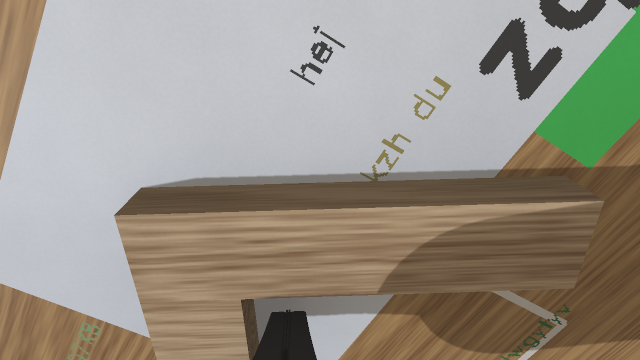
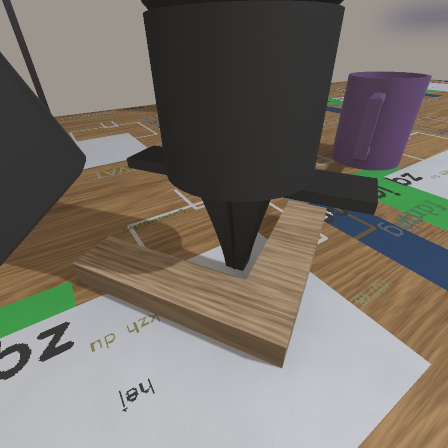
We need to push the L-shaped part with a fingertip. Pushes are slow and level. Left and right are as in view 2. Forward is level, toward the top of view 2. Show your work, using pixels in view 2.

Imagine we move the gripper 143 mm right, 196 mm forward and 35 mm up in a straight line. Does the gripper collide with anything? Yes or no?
Path of the gripper's tip: [237, 263] to [354, 122]
Height above the table: 7 mm to 43 mm
After 34 mm, a finger hits the L-shaped part at [275, 224].
Answer: Yes
